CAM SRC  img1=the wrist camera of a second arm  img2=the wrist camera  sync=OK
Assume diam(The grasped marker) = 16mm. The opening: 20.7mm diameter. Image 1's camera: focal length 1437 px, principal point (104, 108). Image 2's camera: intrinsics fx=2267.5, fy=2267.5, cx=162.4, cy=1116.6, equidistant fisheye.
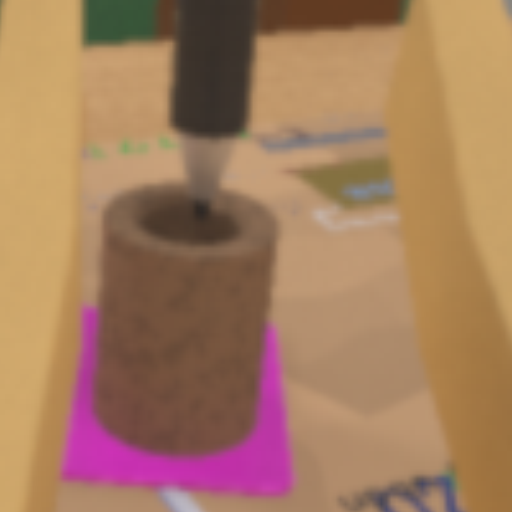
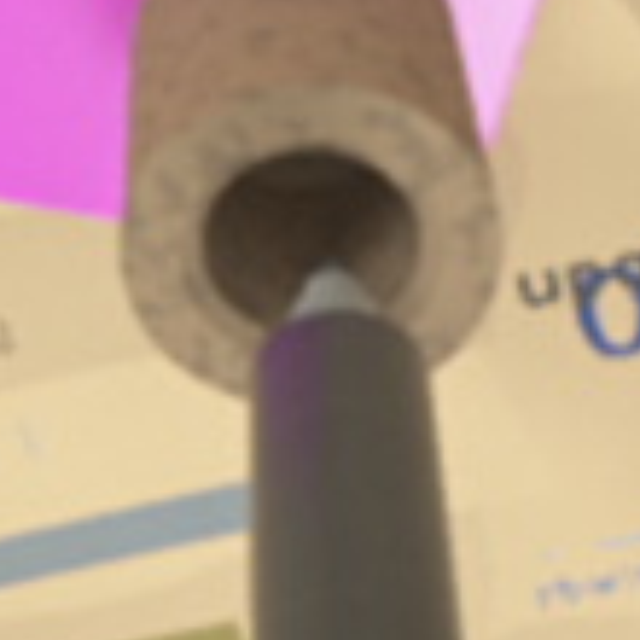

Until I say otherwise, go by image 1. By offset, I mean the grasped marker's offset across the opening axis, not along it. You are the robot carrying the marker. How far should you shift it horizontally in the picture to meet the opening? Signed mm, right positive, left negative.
-2 mm

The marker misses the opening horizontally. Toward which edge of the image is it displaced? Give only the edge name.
right

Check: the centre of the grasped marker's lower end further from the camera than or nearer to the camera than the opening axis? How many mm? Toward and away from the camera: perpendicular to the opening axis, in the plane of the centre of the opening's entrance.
1 mm nearer
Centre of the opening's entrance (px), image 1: (191, 218)
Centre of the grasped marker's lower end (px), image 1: (200, 219)
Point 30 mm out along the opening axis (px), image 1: (203, 78)
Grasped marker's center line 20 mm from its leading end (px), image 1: (208, 127)
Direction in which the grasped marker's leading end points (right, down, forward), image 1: [-0.05, 0.93, 0.36]
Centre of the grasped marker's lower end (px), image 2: (330, 265)
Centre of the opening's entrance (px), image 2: (311, 254)
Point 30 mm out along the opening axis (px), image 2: (326, 437)
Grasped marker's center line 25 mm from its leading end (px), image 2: (341, 414)
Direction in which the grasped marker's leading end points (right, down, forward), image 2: [0.02, -0.79, 0.62]
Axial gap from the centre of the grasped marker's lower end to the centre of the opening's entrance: 0 mm
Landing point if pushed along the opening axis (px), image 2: (330, 264)
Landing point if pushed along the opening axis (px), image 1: (200, 220)
